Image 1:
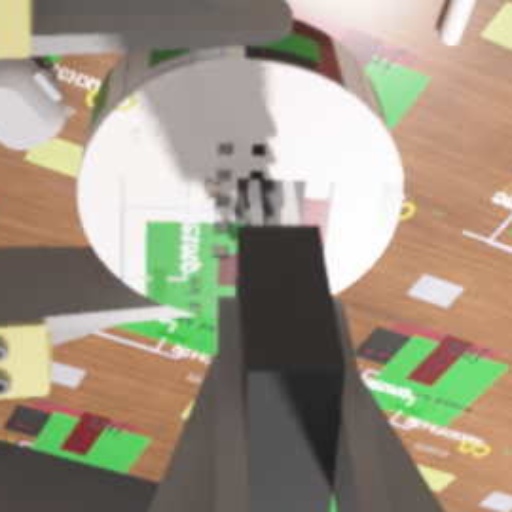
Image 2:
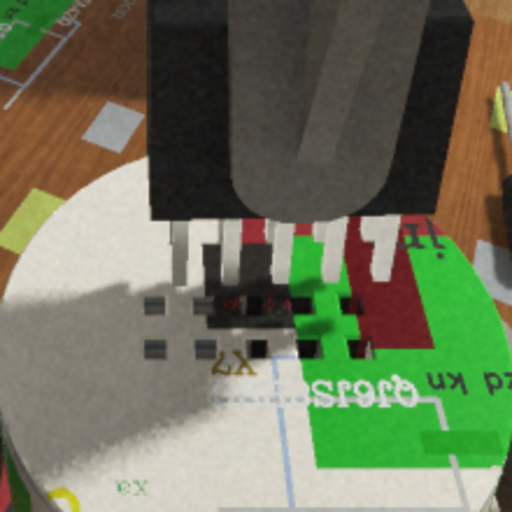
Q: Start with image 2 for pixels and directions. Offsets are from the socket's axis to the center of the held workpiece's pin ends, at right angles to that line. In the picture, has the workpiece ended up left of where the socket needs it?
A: No
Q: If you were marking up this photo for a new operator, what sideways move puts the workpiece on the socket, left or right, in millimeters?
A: Left, 2 mm
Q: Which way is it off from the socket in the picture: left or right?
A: Right
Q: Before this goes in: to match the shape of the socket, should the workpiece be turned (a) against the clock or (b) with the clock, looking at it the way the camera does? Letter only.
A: b
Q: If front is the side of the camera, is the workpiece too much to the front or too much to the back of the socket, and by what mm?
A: Too much to the back, 5 mm.
